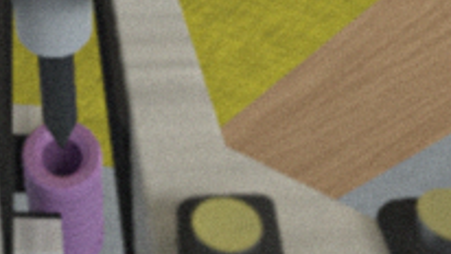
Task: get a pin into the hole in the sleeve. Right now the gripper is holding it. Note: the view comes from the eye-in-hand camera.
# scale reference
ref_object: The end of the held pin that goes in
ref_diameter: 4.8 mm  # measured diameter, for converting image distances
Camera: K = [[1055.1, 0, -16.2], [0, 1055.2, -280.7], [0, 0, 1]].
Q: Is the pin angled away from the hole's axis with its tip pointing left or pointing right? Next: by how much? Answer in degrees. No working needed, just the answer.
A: 0.2° left
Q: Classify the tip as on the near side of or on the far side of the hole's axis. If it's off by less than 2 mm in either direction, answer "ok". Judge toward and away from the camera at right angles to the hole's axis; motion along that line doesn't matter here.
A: near side
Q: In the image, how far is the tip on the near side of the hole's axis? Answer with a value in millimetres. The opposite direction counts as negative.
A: 4
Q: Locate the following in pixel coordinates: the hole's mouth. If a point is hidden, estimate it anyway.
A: [61, 153]
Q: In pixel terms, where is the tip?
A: [61, 147]
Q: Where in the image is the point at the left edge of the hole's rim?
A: [40, 154]
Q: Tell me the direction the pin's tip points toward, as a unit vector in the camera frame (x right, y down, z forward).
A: [0.08, 0.80, 0.59]
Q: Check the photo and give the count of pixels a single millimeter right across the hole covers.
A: 6.8
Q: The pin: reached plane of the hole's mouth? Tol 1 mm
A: no
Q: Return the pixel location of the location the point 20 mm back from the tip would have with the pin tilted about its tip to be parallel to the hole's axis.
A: [55, 59]
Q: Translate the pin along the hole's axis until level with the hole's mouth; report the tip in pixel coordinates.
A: [63, 176]
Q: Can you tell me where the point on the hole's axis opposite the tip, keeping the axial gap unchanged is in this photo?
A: [59, 124]
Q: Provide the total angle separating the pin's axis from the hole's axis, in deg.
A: 0.4
